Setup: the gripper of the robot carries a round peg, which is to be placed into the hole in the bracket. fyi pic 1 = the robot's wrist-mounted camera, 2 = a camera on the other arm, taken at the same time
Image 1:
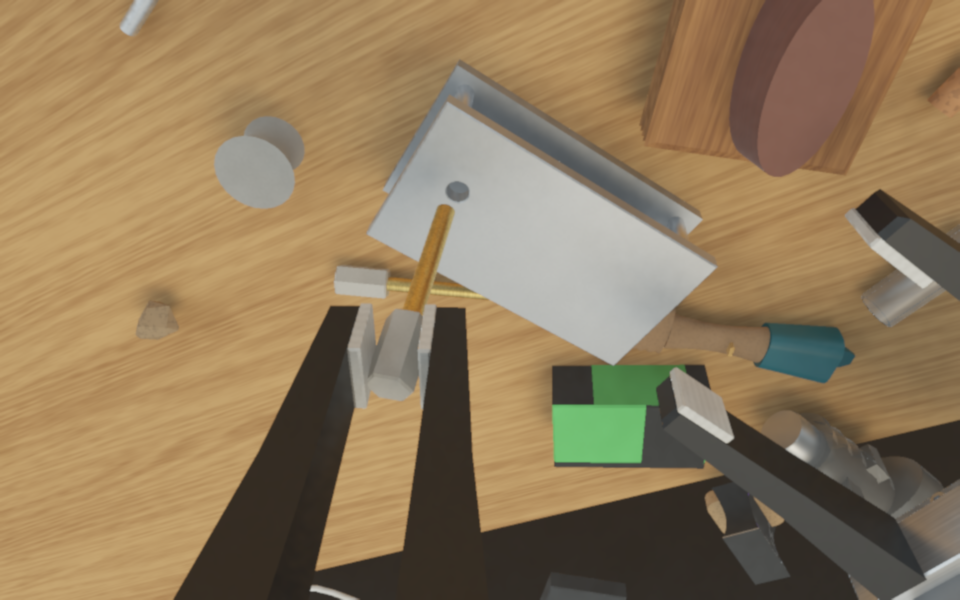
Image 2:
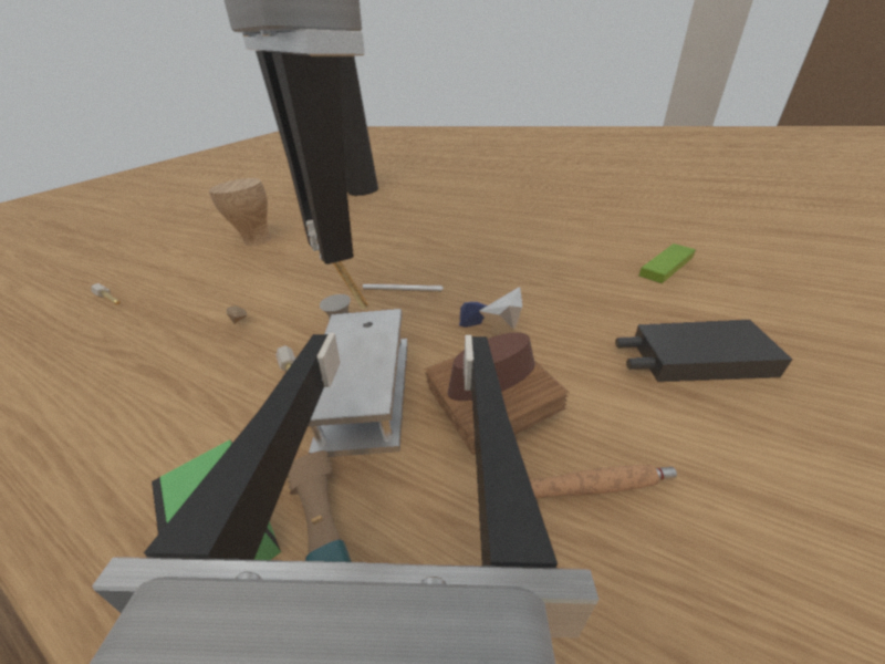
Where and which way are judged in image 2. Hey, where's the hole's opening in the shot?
(367, 324)
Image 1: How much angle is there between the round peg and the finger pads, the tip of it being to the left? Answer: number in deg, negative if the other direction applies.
-10
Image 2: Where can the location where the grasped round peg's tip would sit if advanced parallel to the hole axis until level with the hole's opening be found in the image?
(369, 322)
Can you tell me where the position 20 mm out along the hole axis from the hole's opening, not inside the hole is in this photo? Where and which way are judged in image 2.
(360, 296)
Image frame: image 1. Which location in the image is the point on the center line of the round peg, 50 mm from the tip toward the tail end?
(389, 384)
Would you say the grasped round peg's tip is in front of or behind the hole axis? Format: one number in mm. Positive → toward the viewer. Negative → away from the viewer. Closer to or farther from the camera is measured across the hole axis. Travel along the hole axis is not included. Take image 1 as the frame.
1.3
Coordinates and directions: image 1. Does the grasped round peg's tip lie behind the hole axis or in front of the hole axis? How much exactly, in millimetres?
In front, 1.3 mm
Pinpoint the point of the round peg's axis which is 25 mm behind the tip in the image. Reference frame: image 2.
(343, 272)
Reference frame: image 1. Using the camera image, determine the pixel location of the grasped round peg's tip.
(446, 208)
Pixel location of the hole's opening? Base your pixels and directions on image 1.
(457, 192)
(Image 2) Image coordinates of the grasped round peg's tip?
(365, 307)
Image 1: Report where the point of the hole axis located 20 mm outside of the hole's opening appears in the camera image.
(448, 234)
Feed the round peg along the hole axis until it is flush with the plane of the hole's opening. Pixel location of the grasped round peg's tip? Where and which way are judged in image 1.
(451, 186)
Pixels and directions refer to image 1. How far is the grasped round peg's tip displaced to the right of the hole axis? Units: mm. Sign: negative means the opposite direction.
-1.8
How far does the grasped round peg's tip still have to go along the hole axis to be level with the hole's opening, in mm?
11.1 mm
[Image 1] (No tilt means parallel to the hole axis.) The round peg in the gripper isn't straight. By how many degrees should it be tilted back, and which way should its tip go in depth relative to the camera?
16°, tip away from the camera
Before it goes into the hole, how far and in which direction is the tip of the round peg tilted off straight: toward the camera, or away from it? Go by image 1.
16° toward the camera
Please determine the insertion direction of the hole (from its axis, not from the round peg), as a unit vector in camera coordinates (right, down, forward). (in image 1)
[0.08, -0.62, 0.78]
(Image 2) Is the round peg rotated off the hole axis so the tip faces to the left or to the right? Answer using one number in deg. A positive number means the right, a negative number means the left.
16
